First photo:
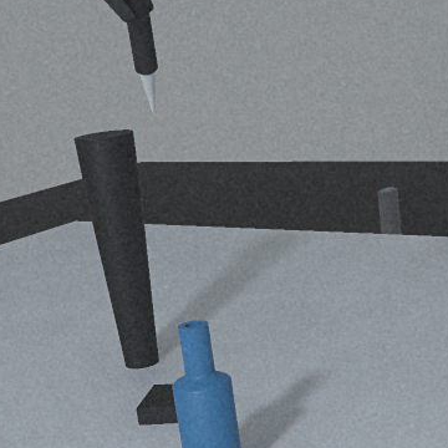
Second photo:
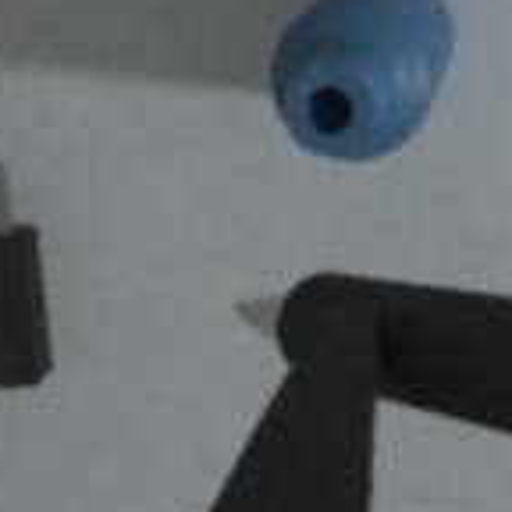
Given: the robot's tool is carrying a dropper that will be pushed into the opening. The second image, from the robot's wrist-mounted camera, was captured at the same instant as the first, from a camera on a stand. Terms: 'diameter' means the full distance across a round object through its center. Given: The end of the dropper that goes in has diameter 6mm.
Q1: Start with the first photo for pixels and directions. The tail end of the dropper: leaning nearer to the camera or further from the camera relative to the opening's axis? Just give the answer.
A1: nearer

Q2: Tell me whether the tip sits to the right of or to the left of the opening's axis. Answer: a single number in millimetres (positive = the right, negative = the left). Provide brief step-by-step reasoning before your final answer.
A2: Tip at (154,112), opening at (193,324)
Gap along the axis ≈ 86.1 mm
Pushed straight in, it lands at (187,327)
Its miss has a component of 6.4 px to the left
Scale that way ≈ 2.45 px/mm
Offset = 6.4 / 2.45 = 2.6 mm
Answer: -2.6

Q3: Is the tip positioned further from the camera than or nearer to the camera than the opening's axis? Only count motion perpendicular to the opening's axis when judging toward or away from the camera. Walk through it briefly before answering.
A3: The first photo: tip at (154,112), opening at (193,324)
The second photo: tip at (237,308), opening at (329,111)
Let g be the gap along the axis, d the offset away from the first photo's camera, and s the offset to the right in the first photo
s ≈ -2.6 mm
In the first photo it looks 82.1 mm out along the axis: 0.96 g + 0.27 d = 82.1
In the second photo it looks 19.0 mm out along the axis: 0.23 g + 0.82 d - 0.52 s = 19.0
Solving: g = 86.3 mm, d = -2.7 mm
Answer: nearer
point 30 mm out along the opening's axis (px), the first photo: (182,253)
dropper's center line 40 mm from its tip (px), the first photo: (138,22)
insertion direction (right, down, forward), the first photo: [0.12, 0.93, 0.35]
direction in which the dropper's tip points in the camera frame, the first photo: [0.04, 0.60, 0.80]
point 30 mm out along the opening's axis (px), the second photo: (294,158)
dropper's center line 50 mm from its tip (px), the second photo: (492,360)
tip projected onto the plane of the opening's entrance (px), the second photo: (355,121)
